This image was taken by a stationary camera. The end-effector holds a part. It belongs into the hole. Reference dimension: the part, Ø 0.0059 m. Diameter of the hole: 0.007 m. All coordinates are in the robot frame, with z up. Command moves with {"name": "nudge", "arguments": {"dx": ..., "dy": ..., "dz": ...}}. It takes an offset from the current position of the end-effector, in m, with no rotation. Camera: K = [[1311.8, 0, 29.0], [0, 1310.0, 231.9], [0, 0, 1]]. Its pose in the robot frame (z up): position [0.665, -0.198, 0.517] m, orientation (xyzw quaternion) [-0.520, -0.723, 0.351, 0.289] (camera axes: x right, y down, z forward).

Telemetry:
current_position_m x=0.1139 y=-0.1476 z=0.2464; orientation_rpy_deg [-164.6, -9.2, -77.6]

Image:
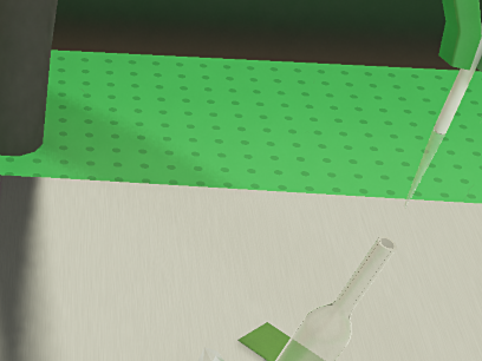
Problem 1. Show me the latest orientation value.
[-164.6, -9.2, -77.6]

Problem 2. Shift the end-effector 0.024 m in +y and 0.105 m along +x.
{"name": "nudge", "arguments": {"dx": 0.1050, "dy": 0.0240, "dz": 0.0000}}
